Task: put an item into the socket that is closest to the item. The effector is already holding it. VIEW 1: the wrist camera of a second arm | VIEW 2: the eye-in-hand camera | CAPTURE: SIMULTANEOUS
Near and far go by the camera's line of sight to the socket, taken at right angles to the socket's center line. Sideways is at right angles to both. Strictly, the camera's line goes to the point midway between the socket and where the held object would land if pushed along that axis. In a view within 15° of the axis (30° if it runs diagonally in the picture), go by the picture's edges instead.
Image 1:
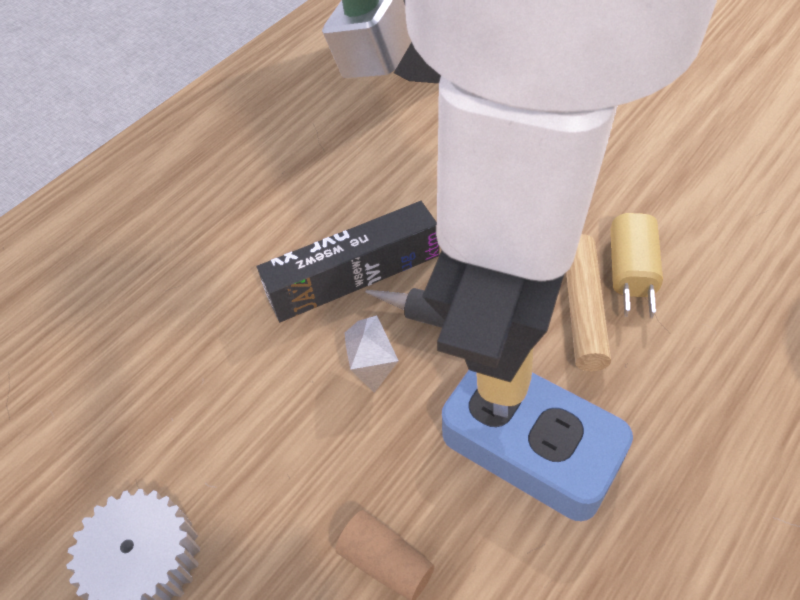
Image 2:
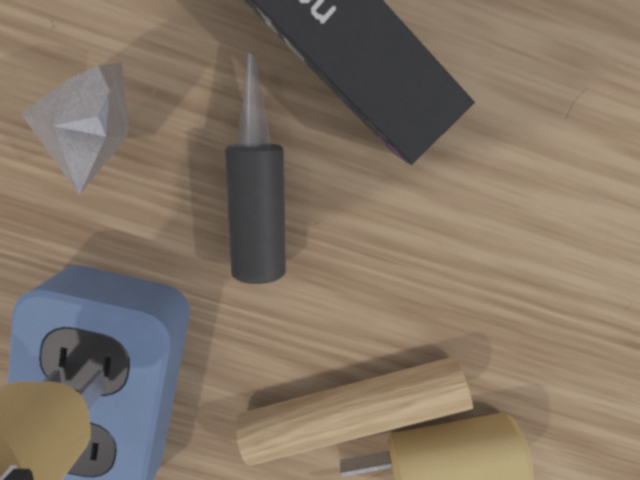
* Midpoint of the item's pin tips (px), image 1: (504, 403)
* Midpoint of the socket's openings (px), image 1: (495, 400)
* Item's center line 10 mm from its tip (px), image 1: (504, 392)
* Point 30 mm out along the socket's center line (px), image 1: (498, 367)
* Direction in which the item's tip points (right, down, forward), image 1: [0.12, 0.61, 0.79]
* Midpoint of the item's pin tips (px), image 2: (80, 379)
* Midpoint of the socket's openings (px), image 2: (84, 362)
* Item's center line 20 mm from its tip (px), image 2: (40, 420)
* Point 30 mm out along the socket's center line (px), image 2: (21, 431)
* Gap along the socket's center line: 2.0 mm
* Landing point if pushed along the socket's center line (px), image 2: (84, 375)
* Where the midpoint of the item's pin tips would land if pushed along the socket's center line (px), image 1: (504, 405)

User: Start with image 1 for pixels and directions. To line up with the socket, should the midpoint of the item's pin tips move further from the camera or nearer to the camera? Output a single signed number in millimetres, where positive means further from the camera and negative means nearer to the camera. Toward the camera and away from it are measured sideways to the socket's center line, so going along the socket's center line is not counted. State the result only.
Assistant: 1.5

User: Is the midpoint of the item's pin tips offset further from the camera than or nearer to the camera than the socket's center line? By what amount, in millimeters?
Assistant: 1.5 mm nearer

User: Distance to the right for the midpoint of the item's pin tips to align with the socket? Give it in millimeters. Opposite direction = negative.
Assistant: -4.2

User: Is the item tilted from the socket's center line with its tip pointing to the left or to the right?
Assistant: Right

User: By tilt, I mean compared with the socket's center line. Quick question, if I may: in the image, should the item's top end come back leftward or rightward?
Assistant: It should come back 3° rightward.

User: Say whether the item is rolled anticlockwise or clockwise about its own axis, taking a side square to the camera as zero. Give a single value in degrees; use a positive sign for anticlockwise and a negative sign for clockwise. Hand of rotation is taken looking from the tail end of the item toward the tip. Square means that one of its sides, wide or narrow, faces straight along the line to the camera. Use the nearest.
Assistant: -15

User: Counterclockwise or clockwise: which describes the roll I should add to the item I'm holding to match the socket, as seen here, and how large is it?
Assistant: Clockwise, 14°.

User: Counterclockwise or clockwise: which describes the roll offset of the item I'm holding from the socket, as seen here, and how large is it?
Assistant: Counterclockwise, 14°.
